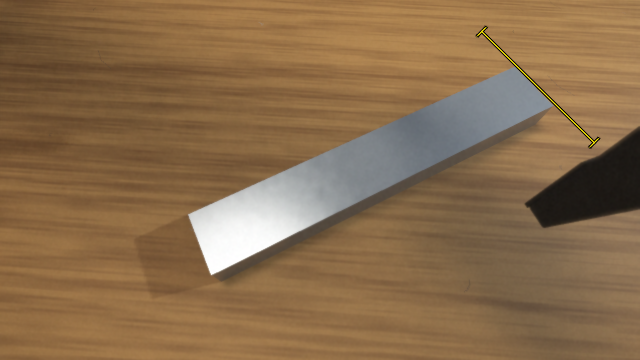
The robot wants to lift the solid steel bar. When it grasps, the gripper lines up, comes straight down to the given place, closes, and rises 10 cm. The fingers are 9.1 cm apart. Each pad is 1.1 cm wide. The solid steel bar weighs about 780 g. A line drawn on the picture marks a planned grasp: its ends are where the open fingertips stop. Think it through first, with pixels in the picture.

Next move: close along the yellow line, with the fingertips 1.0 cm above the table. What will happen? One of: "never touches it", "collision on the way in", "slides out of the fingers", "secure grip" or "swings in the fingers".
Open fingertips: (481, 31) and (594, 142)
Way in: clear.
Between the pads: nothing. They close 0.3 cm to the side of it.
Answer: never touches it
